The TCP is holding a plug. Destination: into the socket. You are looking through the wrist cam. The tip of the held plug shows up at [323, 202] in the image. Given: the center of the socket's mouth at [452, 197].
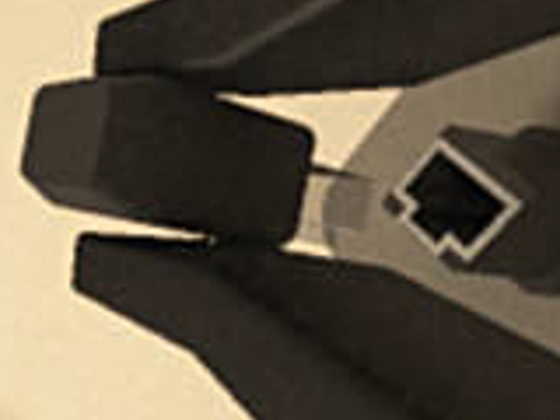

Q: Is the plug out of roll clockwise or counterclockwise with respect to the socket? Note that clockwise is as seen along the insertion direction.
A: counterclockwise

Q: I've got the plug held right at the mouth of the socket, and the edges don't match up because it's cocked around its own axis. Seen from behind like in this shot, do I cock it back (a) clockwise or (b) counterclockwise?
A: a

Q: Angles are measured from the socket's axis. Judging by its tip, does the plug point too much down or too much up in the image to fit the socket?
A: down

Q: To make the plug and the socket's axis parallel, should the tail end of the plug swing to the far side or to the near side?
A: far side

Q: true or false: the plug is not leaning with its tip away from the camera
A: false

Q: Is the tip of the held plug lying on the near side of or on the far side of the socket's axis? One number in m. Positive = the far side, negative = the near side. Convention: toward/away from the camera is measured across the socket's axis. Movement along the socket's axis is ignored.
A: +0.002

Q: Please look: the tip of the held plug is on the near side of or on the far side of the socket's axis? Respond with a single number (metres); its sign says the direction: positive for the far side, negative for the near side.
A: +0.002

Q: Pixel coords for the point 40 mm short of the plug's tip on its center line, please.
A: [102, 144]

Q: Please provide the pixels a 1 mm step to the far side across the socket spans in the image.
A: 7.5

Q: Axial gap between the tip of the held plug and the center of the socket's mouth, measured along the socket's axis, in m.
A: 0.020 m

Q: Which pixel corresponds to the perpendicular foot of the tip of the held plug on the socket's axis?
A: [338, 181]

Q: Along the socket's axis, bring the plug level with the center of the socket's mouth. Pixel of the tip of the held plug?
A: [436, 217]
